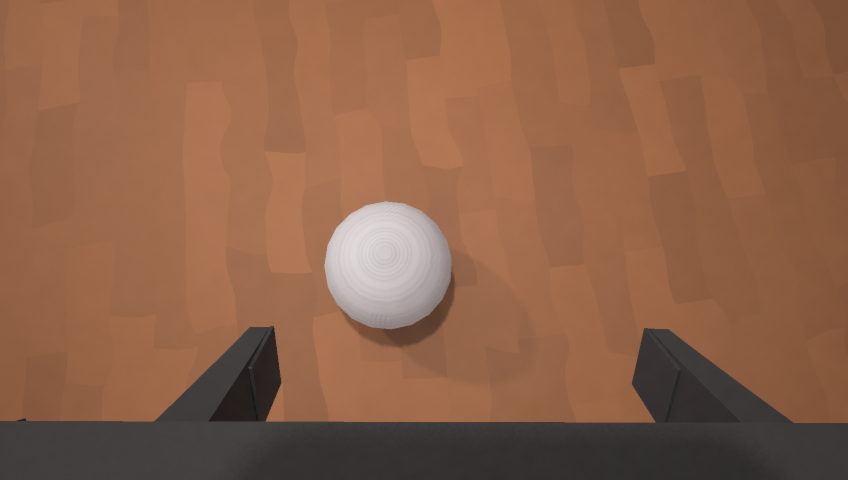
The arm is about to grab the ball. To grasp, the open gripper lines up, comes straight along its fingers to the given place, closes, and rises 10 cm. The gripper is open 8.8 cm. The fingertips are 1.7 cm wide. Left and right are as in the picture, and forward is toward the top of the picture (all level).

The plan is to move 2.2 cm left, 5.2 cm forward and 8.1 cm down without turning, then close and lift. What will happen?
It slips out of the fingers as they lift.

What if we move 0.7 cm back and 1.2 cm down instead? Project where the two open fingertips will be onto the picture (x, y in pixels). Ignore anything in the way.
(289, 380) and (619, 381)

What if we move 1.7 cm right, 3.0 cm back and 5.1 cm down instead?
(365, 444) and (625, 444)

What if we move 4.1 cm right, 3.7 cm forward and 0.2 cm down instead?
(444, 210) and (772, 213)

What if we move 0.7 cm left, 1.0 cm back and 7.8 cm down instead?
(315, 375) and (534, 376)

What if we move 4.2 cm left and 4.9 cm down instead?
(196, 351) and (451, 352)

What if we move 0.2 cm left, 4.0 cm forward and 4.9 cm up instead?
(192, 101) and (739, 107)

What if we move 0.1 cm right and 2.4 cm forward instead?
(287, 259) and (631, 261)
